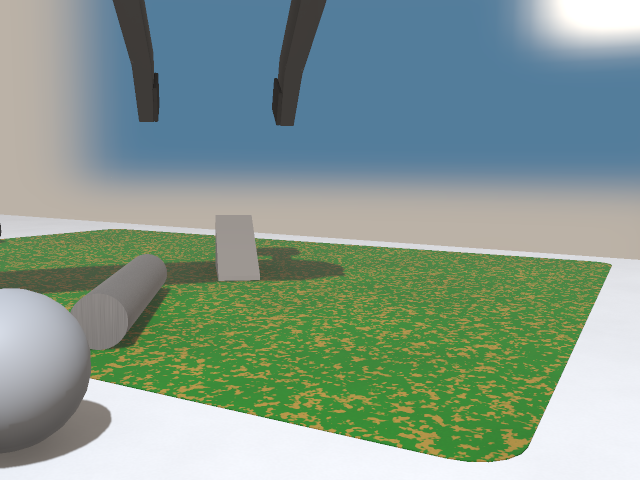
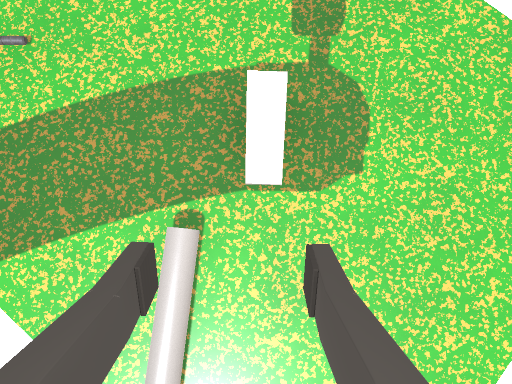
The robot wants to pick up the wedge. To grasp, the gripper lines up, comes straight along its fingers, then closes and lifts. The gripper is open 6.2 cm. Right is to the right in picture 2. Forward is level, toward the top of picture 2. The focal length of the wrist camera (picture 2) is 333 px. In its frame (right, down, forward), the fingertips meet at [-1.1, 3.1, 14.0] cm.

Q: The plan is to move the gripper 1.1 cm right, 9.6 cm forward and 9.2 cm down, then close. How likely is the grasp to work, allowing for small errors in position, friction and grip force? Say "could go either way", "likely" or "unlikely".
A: likely

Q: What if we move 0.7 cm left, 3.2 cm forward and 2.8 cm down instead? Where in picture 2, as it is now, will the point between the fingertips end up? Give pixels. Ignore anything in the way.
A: [222, 199]

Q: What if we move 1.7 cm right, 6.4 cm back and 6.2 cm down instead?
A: [266, 372]

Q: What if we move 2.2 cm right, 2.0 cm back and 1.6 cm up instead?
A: [287, 324]

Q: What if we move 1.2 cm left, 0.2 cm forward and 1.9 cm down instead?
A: [208, 259]
